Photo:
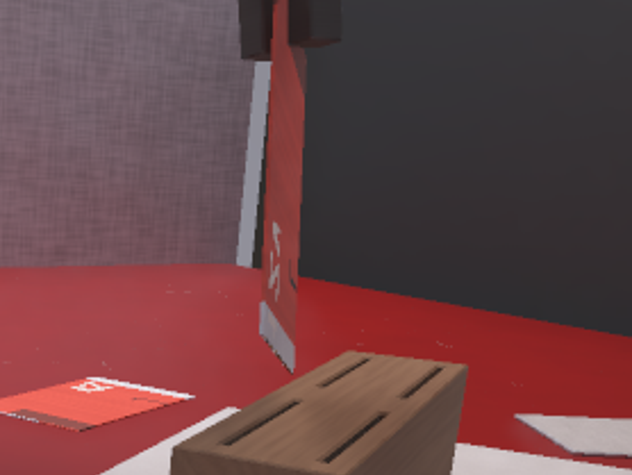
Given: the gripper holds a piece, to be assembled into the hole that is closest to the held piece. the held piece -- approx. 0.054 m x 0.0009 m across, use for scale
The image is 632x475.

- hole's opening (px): (264, 419)
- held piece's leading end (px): (278, 356)
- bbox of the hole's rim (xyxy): [221, 399, 300, 444]
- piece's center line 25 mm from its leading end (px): (282, 254)
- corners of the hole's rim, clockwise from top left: (221, 442), (294, 399), (300, 400), (228, 444)
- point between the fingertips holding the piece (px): (290, 50)
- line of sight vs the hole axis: 76.6°
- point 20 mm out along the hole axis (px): (273, 337)
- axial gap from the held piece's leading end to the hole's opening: 1.44 cm
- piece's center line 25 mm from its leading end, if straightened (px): (289, 251)
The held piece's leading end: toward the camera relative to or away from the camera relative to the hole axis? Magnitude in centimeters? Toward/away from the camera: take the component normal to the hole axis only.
Unclear from this view: somewhere between 0.10 cm toward and 0.90 cm away. I'd look again from closer, or from another side.
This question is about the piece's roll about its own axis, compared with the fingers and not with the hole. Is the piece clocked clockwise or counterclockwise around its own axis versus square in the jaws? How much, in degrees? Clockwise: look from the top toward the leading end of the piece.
31.2° counterclockwise
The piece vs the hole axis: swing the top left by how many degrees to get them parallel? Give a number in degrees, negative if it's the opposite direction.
-3.5
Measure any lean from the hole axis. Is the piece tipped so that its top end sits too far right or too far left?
left
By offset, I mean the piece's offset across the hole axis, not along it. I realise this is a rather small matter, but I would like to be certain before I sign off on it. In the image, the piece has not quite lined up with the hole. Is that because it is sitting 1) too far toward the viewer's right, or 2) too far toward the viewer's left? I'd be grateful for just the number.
1
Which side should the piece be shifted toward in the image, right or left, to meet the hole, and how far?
Left, 1.6 mm
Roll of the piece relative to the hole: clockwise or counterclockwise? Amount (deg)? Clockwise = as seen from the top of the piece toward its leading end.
8.7° counterclockwise
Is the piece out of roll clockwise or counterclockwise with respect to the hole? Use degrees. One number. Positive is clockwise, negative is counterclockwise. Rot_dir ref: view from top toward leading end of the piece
-8.7
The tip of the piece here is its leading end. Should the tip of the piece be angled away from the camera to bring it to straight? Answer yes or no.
yes
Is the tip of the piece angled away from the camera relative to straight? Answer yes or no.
no
